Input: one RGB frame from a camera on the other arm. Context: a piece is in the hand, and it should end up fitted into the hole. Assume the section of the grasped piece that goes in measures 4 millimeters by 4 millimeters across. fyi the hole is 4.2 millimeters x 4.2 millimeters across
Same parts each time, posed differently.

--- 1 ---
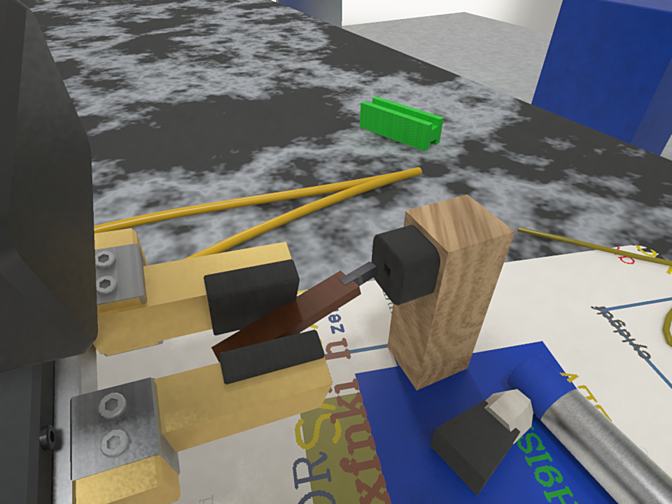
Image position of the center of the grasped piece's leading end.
(373, 267)

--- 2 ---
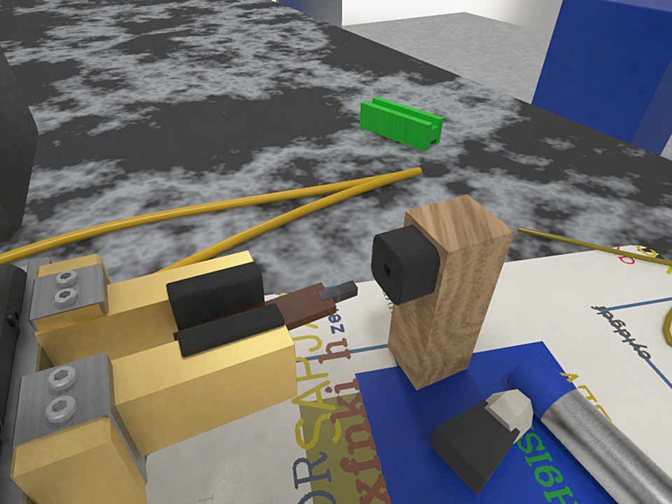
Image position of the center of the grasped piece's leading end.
(355, 287)
